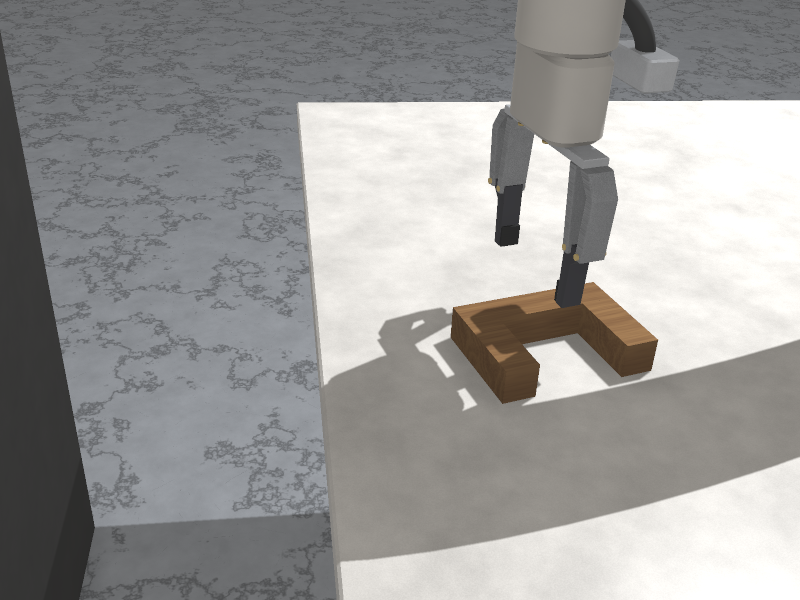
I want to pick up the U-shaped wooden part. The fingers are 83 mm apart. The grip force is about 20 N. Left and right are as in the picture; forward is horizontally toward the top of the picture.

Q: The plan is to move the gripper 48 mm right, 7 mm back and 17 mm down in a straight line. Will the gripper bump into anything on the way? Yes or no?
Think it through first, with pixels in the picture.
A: Path of the gripper's tip: (535, 270) to (597, 297)
Height above the table: 53 mm to 36 mm
Nothing is in the way.
Answer: No
